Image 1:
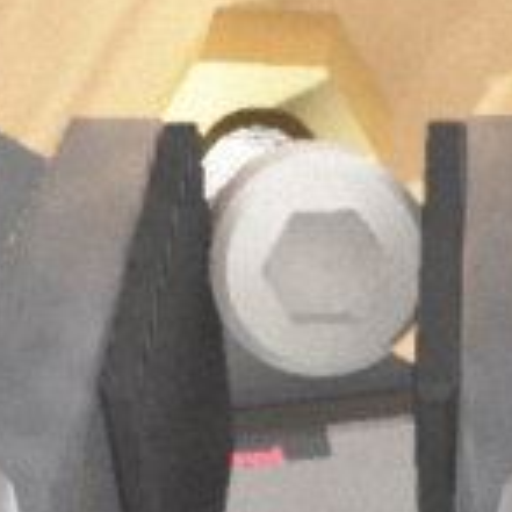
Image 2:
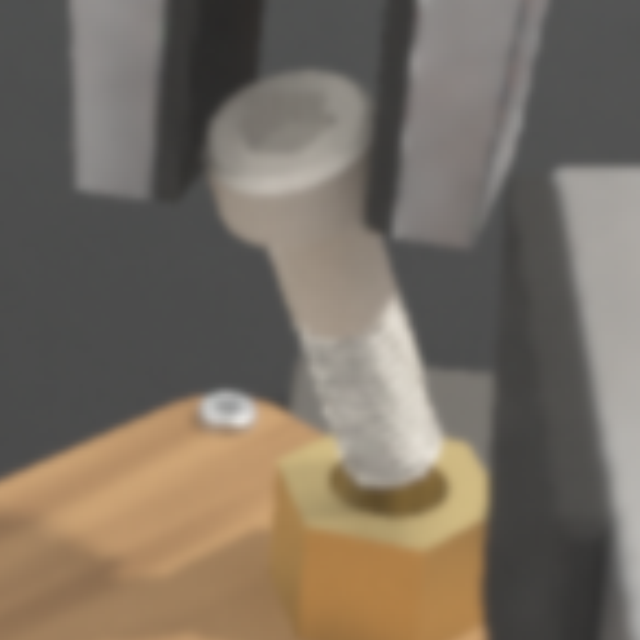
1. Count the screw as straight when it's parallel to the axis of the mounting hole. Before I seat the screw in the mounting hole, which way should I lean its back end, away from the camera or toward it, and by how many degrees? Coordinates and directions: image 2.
Away from the camera, by 16 degrees.
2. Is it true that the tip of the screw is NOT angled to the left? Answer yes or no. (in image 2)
yes
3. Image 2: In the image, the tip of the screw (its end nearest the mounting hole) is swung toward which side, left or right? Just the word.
right
